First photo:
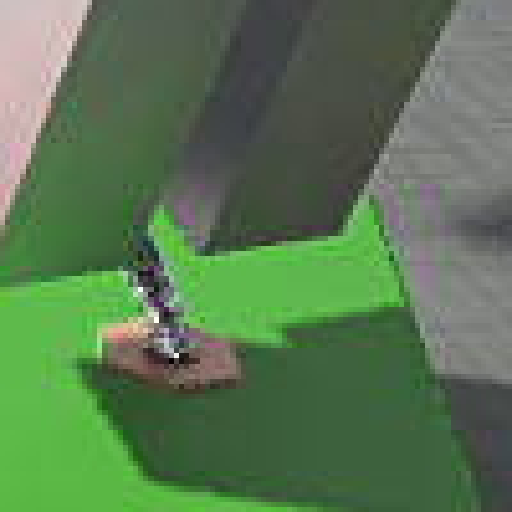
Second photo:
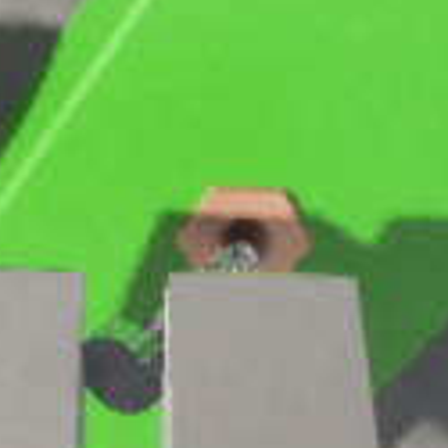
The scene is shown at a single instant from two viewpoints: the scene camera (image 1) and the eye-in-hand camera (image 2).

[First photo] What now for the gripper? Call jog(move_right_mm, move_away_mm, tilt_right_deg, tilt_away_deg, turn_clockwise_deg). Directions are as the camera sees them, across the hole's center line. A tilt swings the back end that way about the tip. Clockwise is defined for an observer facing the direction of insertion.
jog(-0.4, 0.7, 25, 21, 0)
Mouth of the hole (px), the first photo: [169, 350]
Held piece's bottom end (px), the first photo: [175, 344]
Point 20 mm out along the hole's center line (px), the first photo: [216, 112]
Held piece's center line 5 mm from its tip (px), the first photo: [156, 299]
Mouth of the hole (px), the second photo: [243, 242]
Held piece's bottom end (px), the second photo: [242, 254]
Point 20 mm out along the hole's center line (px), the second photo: [261, 392]
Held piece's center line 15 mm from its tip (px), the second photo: [153, 339]
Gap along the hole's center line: 0.9 mm
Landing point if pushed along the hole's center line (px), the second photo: [241, 249]
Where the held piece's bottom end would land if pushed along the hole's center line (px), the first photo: [173, 354]
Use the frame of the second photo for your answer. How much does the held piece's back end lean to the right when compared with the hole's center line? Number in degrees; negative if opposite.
-31
